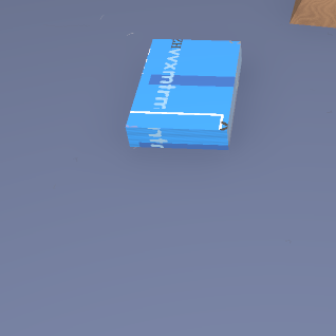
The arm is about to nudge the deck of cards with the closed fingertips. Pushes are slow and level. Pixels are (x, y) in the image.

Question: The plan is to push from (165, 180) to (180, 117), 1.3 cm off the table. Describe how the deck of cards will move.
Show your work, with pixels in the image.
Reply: In the image, it goes mostly up.
The center of mass is at (188, 90). Projected to the push's height, it's at (187, 86).
The push's line passes through the center of mass.
Pushing up, through the center of mass, slides it with almost no turn.
Answer: It slides along with almost no turn.
